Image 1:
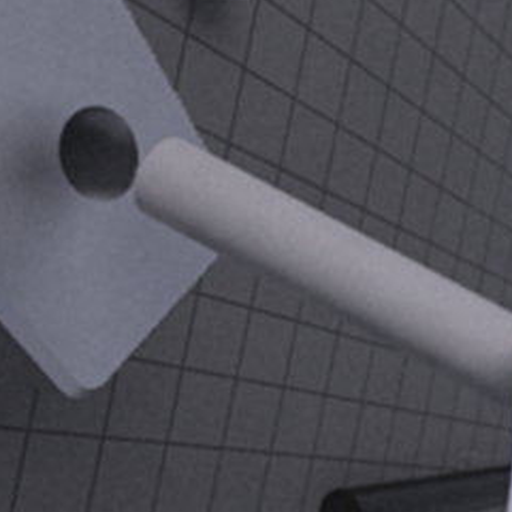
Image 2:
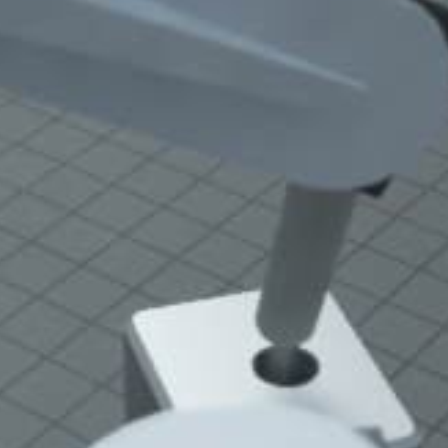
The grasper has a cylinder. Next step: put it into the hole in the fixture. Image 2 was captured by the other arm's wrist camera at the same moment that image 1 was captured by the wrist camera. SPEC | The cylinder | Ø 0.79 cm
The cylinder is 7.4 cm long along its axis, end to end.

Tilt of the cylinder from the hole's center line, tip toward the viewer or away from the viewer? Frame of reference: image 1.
Toward

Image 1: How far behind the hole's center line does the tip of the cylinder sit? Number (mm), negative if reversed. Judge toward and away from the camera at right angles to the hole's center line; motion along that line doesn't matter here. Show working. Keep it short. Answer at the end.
Image 1: tip at [157, 173], hole at [100, 154]
Image 2: tip at [285, 322], hole at [285, 365]
Let g be the gap along the axis, d the offset away from image 1's camera, and s the offset downward in image 1
s ≈ 1.2 mm
In image 1 it looks 4.8 mm out along the axis: 0.64 g + 0.76 d - 0.01 s = 4.8
In image 2 it looks 5.3 mm out along the axis: 0.78 g - 0.18 d - 0.59 s = 5.3
Solving: g = 7.7 mm, d = -0.1 mm
Answer: -0.1

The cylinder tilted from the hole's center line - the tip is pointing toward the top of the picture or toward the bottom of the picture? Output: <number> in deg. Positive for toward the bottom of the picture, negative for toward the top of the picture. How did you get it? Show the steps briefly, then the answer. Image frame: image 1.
Tip at [157, 173]
30 mm back along its center line: [436, 322]
If it were straight, that would be at [429, 205]
The difference has a component of 120.4 px toward the bottom of the picture
At about 11.67 px/mm, that's 120.4 / 11.67 = 10.3 mm
Its tail end leans asin(10.3 / 30) = 20° that way, so its tip points toward the top of the picture
Answer: -20

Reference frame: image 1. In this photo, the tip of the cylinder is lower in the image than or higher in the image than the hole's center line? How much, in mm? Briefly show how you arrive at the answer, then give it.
Tip at [157, 173], hole at [100, 154]
Gap along the axis ≈ 7.6 mm
Pushed straight in, it lands at [98, 166]
Its miss has a component of 12.4 px toward the bottom of the picture
Scale that way ≈ 10.71 px/mm
Offset = 12.4 / 10.71 = 1.2 mm
Answer: Lower, 1.2 mm

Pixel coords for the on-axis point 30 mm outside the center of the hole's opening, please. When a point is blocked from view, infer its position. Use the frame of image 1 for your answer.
[355, 182]

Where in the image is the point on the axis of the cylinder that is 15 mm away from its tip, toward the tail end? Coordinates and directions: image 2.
[302, 259]

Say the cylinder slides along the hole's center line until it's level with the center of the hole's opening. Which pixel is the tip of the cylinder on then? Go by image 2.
[281, 370]
